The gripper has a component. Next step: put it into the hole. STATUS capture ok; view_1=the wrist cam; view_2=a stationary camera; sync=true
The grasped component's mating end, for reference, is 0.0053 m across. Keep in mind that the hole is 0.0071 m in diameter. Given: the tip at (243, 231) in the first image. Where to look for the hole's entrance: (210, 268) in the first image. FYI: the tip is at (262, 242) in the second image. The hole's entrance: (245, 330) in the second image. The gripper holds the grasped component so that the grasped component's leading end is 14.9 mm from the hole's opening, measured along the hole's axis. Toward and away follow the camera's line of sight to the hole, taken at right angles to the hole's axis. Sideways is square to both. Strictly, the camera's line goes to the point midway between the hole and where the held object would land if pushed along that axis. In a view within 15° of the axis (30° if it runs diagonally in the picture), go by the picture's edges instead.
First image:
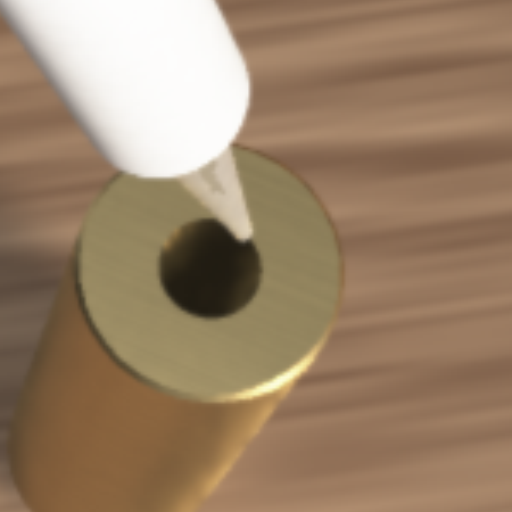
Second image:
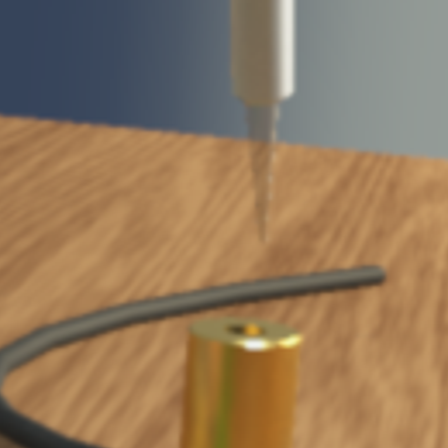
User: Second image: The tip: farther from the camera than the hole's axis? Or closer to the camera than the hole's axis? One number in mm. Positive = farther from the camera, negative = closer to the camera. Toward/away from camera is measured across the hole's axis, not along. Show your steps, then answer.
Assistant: The second image: tip at (262, 242), hole at (245, 330)
The first image: tip at (243, 231), hole at (210, 268)
Let g be the gap along the axis, d the offset away from the second image's camera, and s the offset to the right in the second image
s ≈ 1.7 mm
In the second image it looks 14.4 mm out along the axis: 0.98 g + 0.22 d = 14.4
In the first image it looks 0.7 mm across the axis (right is positive): 0.72 d + 0.7 s = 0.7
Solving: g = 14.8 mm, d = -0.7 mm
=> -0.7
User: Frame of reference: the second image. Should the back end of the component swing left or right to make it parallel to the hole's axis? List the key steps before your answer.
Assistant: Tip at (262, 242)
30 mm back along its center line: (261, 73)
If it were straight, that would be at (277, 58)
The difference has a component of 15.0 px left
At about 6.33 px/mm, that's 15.0 / 6.33 = 2.4 mm
Its back end leans asin(2.4 / 30) = 5° that way, so its tip points right
=> right
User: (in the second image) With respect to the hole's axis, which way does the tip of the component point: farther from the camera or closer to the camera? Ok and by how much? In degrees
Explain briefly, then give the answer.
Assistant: If it were straight, the component would be seen about 79° from end-on
It's seen about 62° from end-on
Its back end leans 79 - 62 = 17° closer to the camera, so its tip points farther from the camera
=> farther, 17°
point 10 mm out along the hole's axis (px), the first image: (233, 226)
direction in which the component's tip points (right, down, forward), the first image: [0.30, 0.18, 0.94]
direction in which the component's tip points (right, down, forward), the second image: [-0.03, 0.89, 0.45]
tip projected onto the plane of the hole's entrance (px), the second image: (255, 331)
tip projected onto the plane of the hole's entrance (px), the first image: (208, 294)
